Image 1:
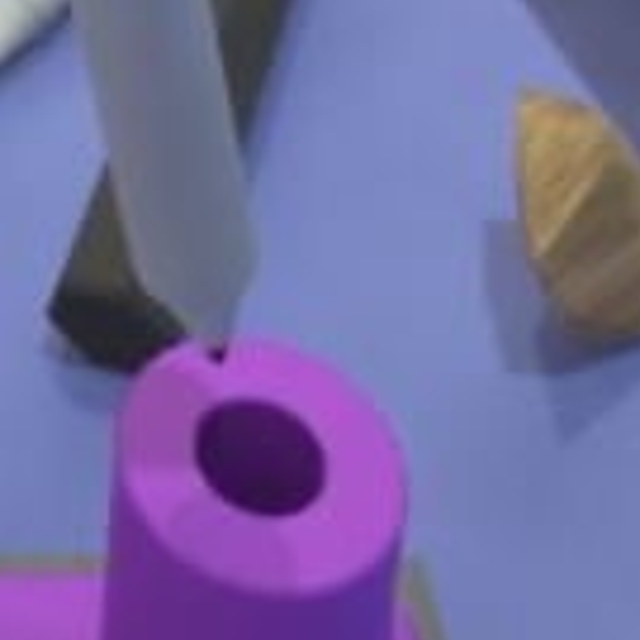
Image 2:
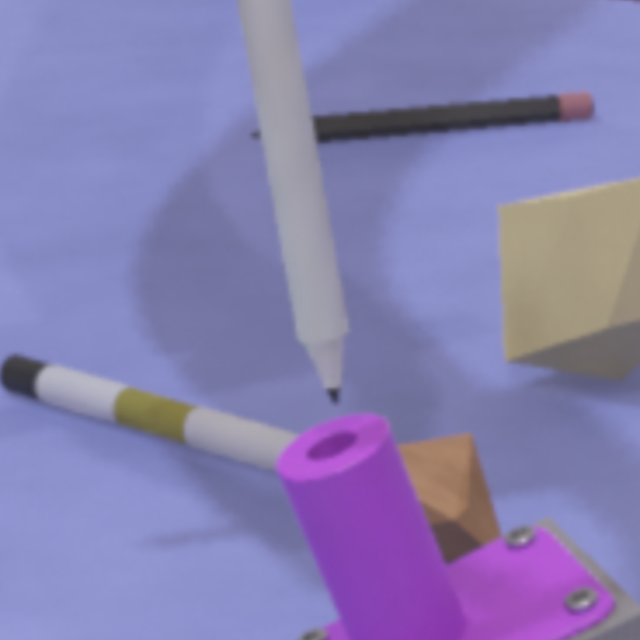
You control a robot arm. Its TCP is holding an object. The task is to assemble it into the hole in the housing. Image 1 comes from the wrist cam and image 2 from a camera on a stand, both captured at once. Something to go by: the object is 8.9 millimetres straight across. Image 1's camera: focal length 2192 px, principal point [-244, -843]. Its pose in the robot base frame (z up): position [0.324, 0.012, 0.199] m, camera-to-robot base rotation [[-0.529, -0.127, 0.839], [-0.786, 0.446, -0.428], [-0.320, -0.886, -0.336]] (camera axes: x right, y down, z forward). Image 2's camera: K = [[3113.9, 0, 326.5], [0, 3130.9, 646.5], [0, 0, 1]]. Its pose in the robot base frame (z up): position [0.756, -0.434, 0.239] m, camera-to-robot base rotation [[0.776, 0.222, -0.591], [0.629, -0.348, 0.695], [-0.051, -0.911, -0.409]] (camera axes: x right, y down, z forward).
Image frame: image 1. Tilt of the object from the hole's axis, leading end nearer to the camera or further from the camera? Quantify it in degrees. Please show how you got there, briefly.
Leading end at [218, 358]
30 mm back along its center line: [157, 86]
If it were straight, that would be at [249, 31]
The difference has a component of 60.2 px nearer to the camera
At about 10.67 px/mm, that's 60.2 / 10.67 = 5.6 mm
Its back end leans asin(5.6 / 30) = 11° that way, so its leading end points further from the camera
=> 11° further

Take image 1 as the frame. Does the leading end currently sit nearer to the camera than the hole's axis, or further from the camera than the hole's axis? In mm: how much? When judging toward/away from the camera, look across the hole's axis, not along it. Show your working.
Image 1: leading end at [218, 358], hole at [260, 454]
Image 2: leading end at [335, 403], hole at [331, 445]
Let g be the gap along the axis, d the offset away from image 1's camera, and s the offset to the right in image 1
s ≈ -3.6 mm
In image 1 it looks 5.3 mm out along the axis: 0.64 g + 0.77 d + 0.01 s = 5.3
In image 2 it looks 6.2 mm out along the axis: 0.91 g - 0.41 d + 0.06 s = 6.2
Solving: g = 7.4 mm, d = 0.8 mm
=> 0.8 mm further
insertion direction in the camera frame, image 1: [0.00, 0.93, 0.36]
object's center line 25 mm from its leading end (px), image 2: [310, 262]
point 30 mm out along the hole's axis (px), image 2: [269, 295]
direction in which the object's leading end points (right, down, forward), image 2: [0.17, 0.93, 0.31]
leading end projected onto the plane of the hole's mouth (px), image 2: [350, 440]
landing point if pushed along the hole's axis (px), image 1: [211, 433]
